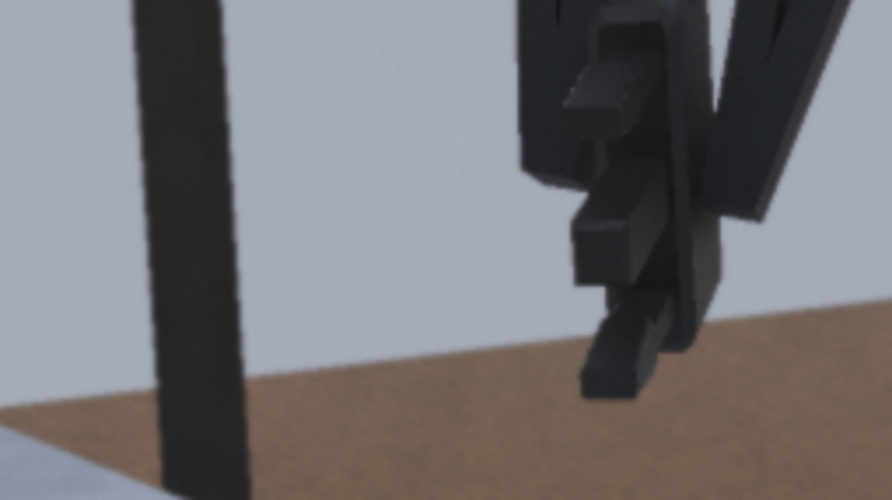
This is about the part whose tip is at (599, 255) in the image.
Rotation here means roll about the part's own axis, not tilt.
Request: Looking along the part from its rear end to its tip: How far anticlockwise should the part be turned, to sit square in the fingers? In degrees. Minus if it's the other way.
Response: 11.6
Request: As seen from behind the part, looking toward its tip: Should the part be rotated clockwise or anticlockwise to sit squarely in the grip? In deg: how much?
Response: 11.6° anticlockwise
